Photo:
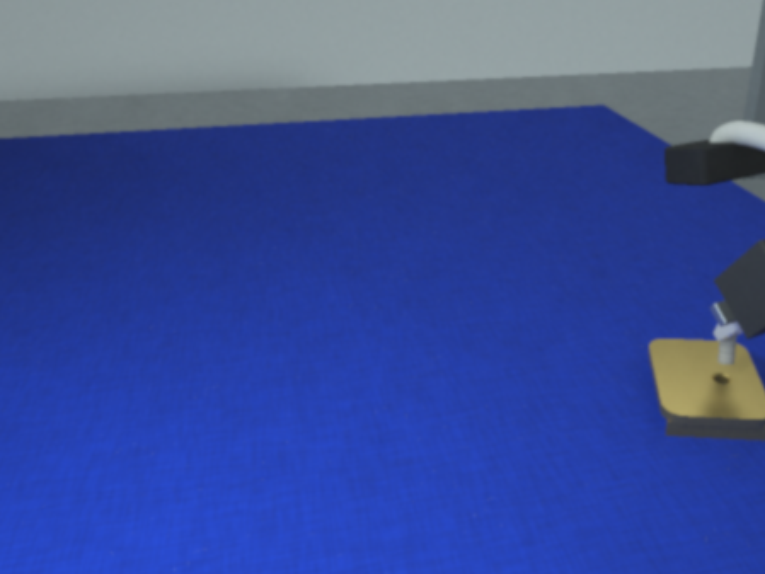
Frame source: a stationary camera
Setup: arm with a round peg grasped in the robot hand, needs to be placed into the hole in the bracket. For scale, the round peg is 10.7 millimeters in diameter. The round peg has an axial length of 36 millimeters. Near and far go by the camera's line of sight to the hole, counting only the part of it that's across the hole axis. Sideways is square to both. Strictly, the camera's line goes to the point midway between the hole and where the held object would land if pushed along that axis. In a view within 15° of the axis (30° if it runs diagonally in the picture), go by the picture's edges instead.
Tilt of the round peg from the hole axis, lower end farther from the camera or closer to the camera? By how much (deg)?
Unclear from this view: probably between 28° closer and 2° farther. A closer look or another angle would help.

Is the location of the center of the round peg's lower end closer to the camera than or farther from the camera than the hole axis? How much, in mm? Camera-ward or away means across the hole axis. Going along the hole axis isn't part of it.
Hard to tell from this view: probably between 2 mm farther and 12 mm farther. A closer look or another angle would help.

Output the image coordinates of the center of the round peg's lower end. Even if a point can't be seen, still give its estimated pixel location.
[726, 362]

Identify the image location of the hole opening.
[721, 378]

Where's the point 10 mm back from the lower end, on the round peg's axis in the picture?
[727, 348]

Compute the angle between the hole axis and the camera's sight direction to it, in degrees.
59

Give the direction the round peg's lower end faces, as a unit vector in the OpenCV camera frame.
[0.02, 0.95, 0.31]

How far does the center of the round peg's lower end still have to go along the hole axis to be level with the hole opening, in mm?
10 mm

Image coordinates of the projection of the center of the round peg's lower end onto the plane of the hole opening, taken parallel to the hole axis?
[723, 374]
